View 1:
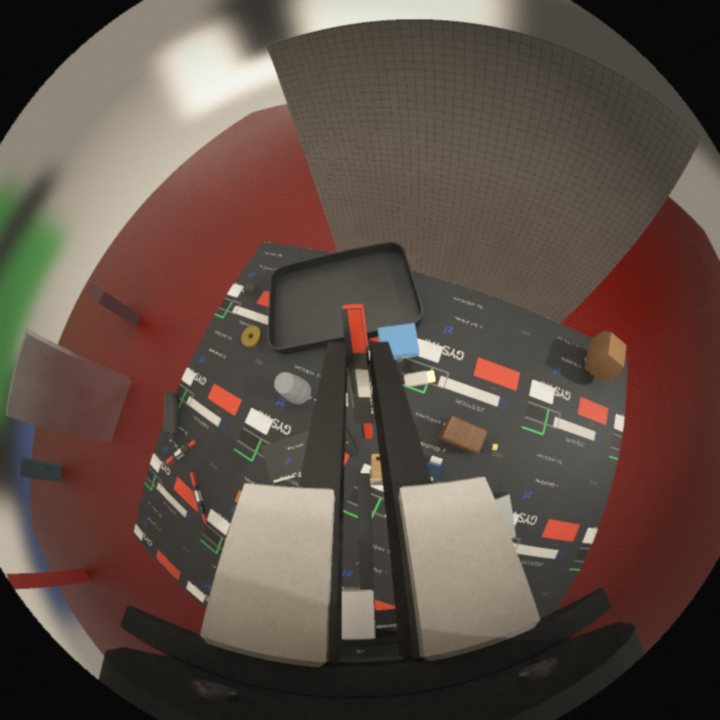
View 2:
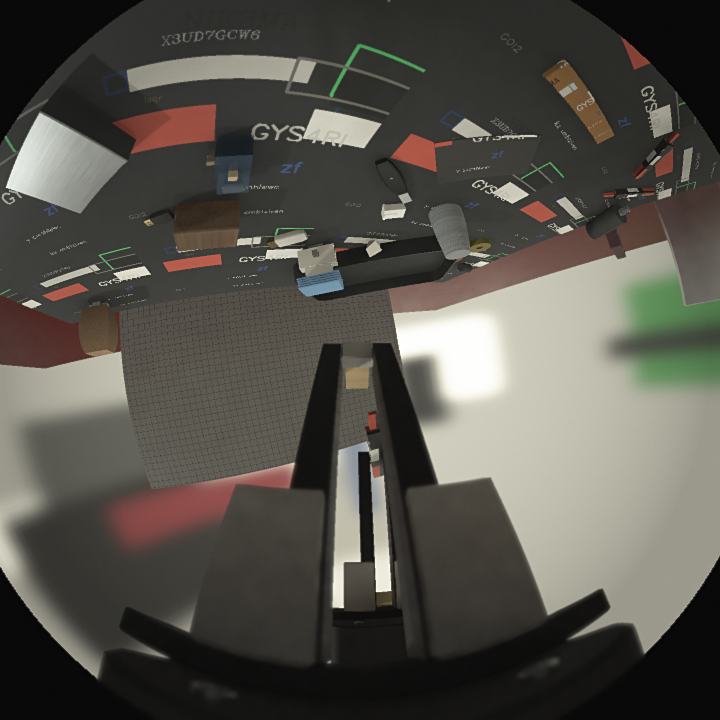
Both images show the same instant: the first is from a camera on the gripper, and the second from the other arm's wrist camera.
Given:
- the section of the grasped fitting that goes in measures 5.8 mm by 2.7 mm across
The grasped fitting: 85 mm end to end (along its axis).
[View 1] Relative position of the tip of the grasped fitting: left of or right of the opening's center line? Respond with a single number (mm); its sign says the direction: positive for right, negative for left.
-9

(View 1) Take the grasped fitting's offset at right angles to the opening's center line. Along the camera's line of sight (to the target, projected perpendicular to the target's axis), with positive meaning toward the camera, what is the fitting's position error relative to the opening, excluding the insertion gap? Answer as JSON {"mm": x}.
{"mm": 5}

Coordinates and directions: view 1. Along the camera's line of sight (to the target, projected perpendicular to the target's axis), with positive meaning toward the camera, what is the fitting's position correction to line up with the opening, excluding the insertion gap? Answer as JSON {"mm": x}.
{"mm": -5}

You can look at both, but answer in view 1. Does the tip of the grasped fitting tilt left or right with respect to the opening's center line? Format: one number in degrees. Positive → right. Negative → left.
5

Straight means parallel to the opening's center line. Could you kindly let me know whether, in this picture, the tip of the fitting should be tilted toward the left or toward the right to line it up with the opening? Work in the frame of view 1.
The tip should be tilted toward the left.

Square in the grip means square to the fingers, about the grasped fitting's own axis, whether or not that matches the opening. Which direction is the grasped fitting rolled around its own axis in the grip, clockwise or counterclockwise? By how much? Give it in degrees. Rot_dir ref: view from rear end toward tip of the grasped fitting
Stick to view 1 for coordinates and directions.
Hard to tell from this view: probably between 30 deg clockwise and 1 deg clockwise. A closer look or another angle would help.

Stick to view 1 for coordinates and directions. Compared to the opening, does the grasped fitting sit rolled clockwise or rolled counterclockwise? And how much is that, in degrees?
Hard to tell from this view: probably between 26 deg clockwise and 4 deg counterclockwise. I'd look again from closer, or from another side.

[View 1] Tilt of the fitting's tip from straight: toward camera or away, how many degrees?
Away, 8°
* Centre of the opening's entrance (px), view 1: (380, 458)
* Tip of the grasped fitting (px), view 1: (367, 436)
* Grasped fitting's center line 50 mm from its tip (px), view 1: (359, 372)
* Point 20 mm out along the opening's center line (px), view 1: (382, 437)
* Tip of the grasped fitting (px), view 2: (372, 412)
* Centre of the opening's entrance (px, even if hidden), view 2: (357, 382)
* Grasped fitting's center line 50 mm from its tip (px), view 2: (376, 454)
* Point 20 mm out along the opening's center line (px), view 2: (356, 403)
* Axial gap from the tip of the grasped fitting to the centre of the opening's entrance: 25 mm
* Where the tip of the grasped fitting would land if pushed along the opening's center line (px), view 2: (374, 387)
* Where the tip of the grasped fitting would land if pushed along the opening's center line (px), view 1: (367, 462)
